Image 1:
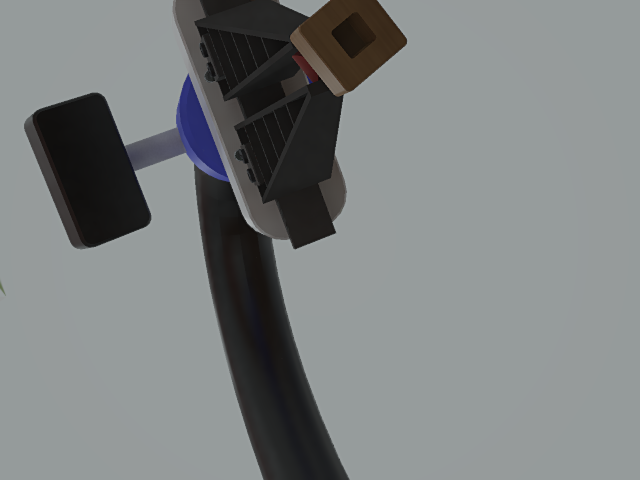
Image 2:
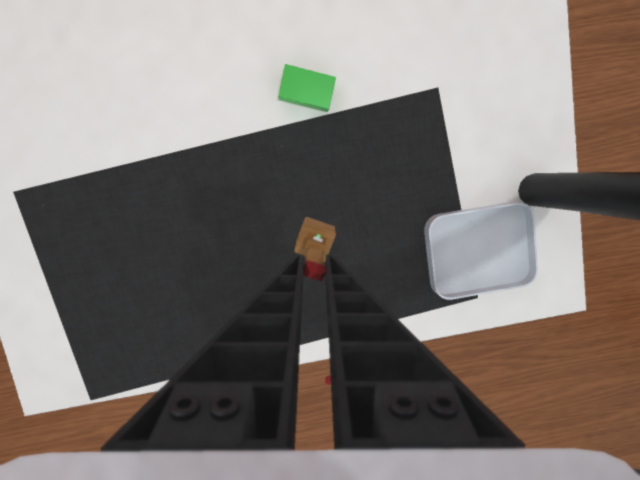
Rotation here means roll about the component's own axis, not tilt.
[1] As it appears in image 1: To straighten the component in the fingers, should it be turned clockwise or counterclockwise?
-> clockwise

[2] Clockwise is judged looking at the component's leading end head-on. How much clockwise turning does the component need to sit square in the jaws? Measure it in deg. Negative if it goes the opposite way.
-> 20

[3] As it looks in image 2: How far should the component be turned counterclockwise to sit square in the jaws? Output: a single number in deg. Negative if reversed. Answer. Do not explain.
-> 20
